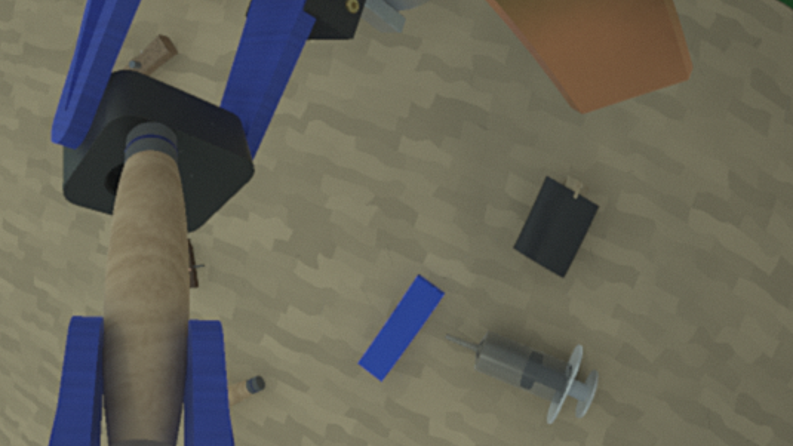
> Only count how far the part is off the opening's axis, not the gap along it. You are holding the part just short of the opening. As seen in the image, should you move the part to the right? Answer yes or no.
No

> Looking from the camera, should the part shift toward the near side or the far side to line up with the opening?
Far side

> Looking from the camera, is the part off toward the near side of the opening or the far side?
Near side

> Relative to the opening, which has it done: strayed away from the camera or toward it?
toward

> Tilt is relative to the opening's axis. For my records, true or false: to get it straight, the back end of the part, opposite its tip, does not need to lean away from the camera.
False

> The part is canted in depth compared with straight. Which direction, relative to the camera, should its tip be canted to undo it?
Toward the camera

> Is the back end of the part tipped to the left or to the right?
left
